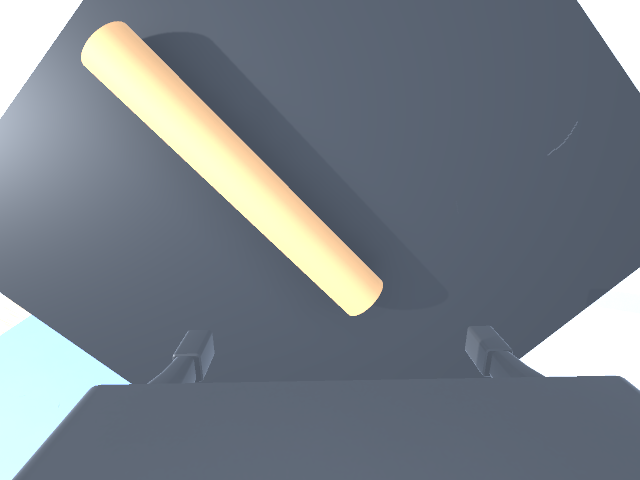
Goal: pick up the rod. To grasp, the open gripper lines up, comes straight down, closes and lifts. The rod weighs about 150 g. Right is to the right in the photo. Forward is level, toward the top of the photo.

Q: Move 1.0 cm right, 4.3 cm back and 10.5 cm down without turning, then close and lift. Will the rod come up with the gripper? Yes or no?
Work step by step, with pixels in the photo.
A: Open fingertips: [273, 310] and [410, 308]
Their height above the table: 1.3 cm
Way in: clear.
The fingers overlap it by 1.5 cm from their tips.
They only catch its edge, so the first finger pushes it aside.
Answer: No

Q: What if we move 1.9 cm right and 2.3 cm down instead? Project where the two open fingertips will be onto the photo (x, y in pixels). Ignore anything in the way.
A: [271, 311] and [487, 308]

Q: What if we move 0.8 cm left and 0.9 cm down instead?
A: [200, 329] and [437, 325]

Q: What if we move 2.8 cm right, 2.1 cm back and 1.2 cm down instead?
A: [291, 368] and [512, 364]

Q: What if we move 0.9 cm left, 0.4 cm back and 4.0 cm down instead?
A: [216, 302] and [413, 299]
